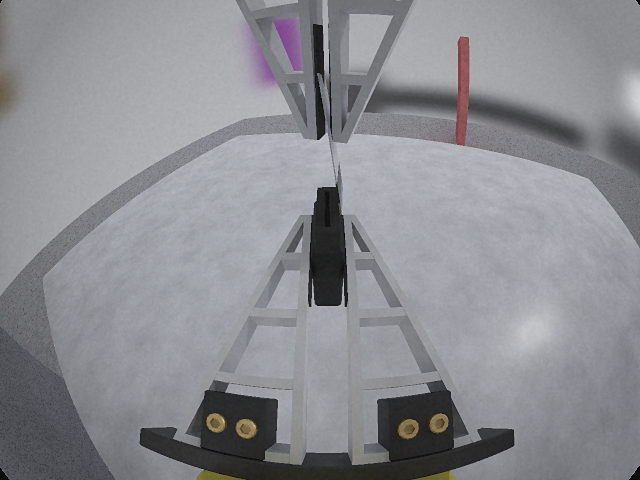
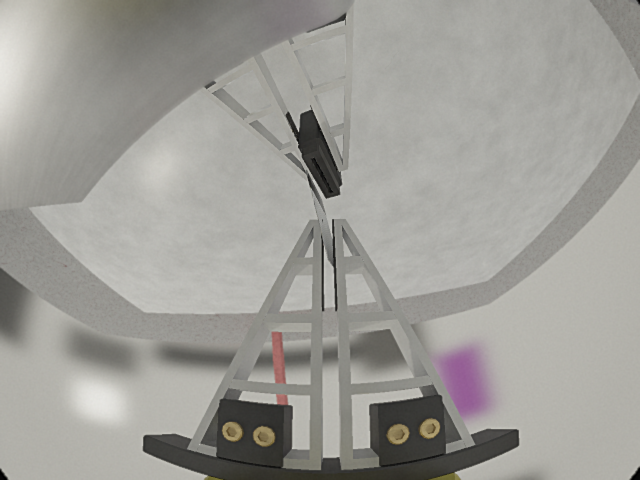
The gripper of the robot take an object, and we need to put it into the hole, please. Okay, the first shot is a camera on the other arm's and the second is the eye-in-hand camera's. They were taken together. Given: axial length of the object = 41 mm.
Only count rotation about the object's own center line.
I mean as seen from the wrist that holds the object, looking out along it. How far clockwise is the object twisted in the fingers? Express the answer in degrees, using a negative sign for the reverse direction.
-15
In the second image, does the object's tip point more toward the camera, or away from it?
Away
